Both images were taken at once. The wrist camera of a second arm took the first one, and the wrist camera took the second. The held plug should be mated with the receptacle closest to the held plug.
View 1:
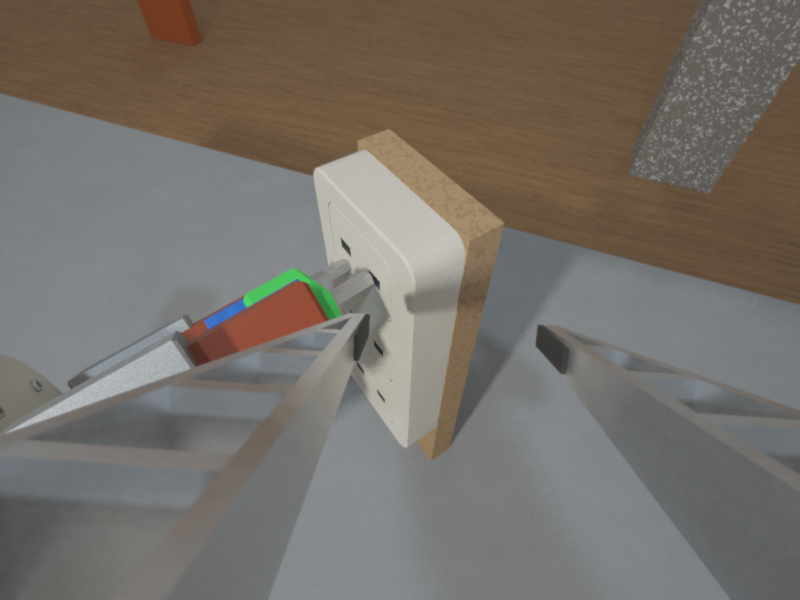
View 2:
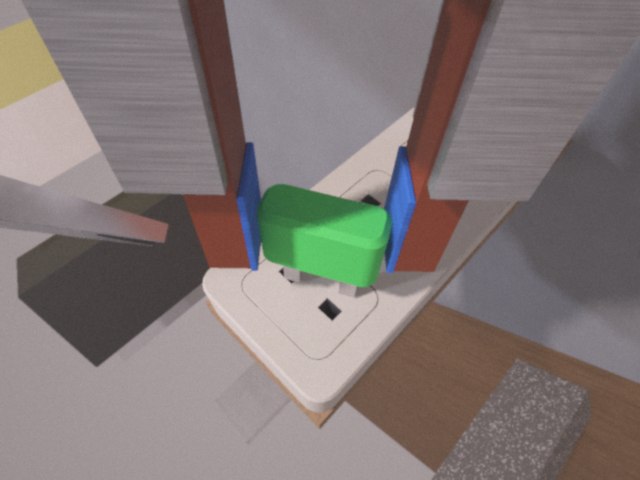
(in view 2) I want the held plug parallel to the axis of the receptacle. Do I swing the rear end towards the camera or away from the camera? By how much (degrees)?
Towards, 4°
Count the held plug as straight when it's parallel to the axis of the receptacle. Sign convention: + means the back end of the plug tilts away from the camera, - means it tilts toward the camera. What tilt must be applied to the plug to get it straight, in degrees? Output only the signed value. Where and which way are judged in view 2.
-4
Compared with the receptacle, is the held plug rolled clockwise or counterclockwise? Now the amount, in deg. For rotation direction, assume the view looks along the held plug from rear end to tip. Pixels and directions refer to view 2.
Counterclockwise, 27°
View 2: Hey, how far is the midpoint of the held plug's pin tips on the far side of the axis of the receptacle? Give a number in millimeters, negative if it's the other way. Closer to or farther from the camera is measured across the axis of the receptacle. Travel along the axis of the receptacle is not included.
2.4
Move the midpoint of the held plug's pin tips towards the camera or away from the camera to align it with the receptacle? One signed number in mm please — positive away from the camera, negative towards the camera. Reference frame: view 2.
-2.4
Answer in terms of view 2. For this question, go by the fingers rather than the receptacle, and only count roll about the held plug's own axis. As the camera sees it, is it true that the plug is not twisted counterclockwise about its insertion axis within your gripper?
Yes
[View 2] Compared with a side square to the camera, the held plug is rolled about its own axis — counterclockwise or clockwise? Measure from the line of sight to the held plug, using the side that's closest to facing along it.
Clockwise
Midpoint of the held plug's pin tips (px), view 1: [357, 269]
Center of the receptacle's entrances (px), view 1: [359, 263]
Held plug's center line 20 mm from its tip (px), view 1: [316, 294]
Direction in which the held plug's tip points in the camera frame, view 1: [0.80, -0.51, 0.32]
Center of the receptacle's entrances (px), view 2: [309, 290]
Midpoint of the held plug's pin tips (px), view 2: [320, 284]
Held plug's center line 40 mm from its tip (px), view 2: [323, 219]
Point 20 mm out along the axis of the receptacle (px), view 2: [308, 266]
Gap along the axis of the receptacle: 0.6 mm
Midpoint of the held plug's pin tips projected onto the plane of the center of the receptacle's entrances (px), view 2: [320, 284]
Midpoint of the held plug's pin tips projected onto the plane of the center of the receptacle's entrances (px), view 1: [358, 269]
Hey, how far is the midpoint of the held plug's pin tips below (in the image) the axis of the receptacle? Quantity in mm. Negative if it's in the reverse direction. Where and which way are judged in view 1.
2.0
